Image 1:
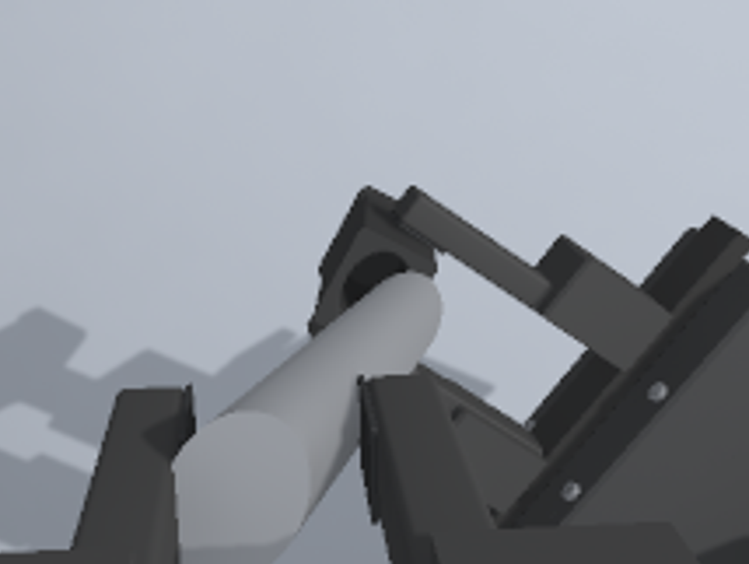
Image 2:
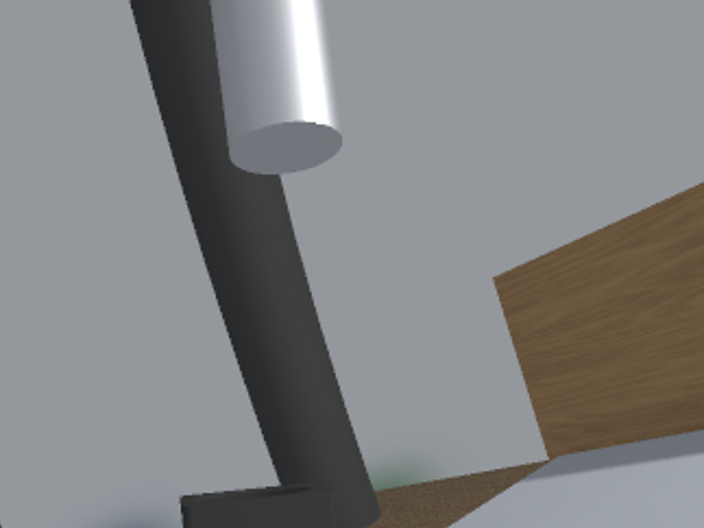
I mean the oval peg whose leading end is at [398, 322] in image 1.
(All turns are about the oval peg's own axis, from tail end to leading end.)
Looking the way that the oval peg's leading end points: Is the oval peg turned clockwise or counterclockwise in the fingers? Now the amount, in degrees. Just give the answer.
Clockwise, 33°
